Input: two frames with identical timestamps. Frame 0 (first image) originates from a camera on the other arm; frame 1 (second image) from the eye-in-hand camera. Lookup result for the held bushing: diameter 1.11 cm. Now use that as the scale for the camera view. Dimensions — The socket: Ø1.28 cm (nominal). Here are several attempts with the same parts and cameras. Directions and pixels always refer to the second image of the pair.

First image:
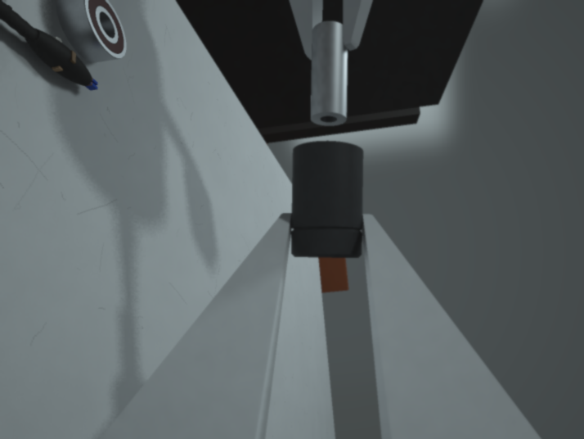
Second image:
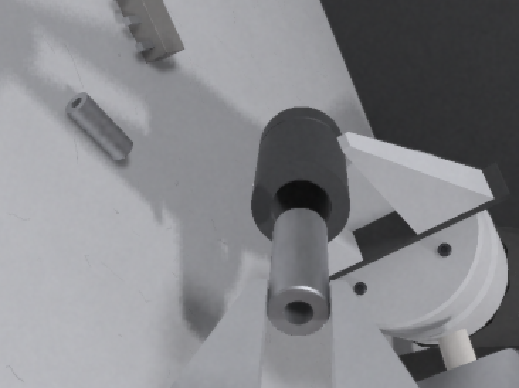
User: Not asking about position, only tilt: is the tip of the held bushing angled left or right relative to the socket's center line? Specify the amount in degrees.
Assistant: 0 deg
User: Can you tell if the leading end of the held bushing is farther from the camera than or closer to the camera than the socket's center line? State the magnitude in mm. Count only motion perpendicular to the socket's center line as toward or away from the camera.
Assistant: 0 mm
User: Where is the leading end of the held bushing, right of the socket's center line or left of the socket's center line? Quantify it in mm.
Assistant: 0 mm
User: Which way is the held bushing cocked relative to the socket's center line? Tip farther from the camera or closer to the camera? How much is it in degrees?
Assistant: 0 deg
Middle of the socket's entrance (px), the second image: (300,207)
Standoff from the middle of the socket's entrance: 10 mm

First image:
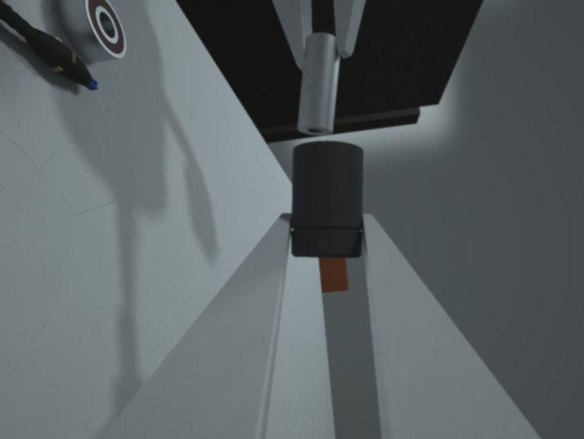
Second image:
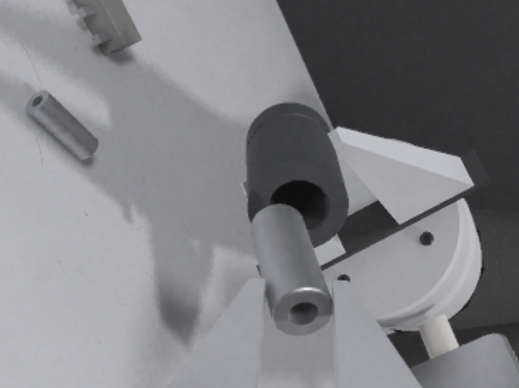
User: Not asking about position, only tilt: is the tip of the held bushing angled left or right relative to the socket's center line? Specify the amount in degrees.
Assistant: 7 deg left
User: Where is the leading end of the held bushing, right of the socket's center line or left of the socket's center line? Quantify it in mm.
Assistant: 5 mm left
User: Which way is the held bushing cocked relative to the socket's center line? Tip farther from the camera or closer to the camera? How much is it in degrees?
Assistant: 2 deg closer
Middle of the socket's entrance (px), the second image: (298,208)
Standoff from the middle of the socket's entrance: 7 mm

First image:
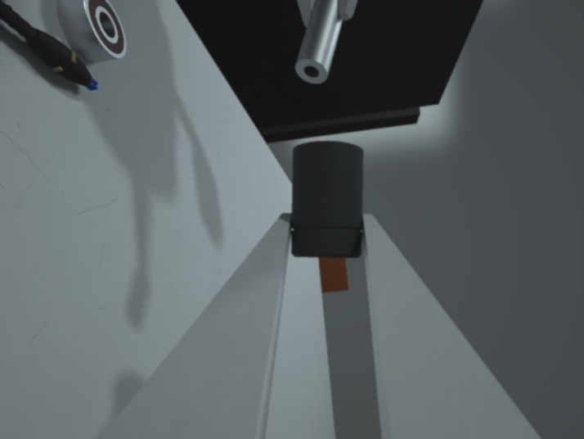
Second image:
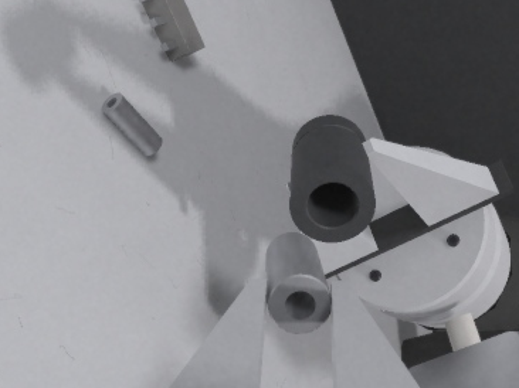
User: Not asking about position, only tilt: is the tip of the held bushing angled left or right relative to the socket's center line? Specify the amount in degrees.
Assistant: 5 deg left
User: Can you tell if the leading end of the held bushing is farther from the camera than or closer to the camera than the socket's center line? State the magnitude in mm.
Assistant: 5 mm closer
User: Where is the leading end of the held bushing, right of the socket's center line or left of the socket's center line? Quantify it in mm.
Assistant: 9 mm left
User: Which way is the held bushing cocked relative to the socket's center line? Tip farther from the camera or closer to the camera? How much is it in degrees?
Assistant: 17 deg farther
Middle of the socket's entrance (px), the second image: (332,206)
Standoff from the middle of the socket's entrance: 29 mm
